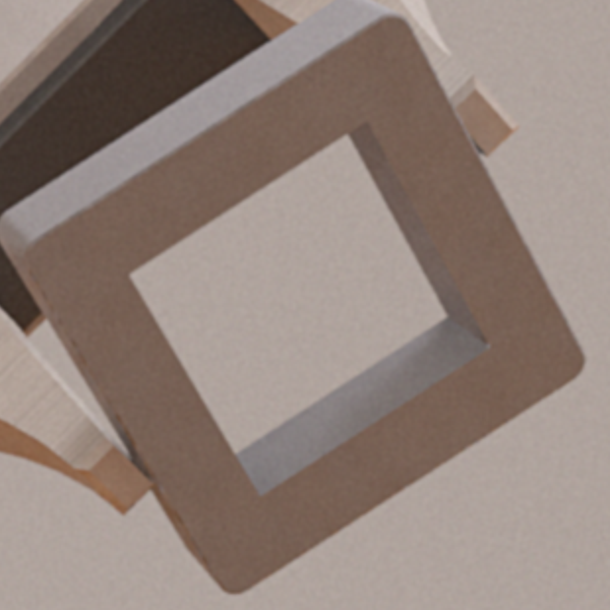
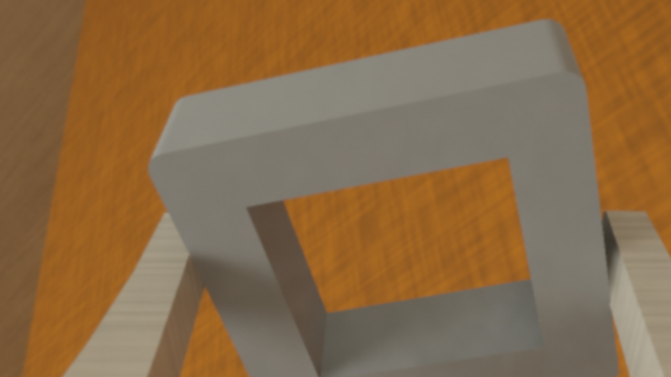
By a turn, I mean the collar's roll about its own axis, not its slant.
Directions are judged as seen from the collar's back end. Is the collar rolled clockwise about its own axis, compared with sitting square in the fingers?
No
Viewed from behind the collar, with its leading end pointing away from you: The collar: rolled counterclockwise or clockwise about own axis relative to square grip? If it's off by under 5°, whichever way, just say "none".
Counterclockwise
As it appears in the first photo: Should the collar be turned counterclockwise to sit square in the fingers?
Yes
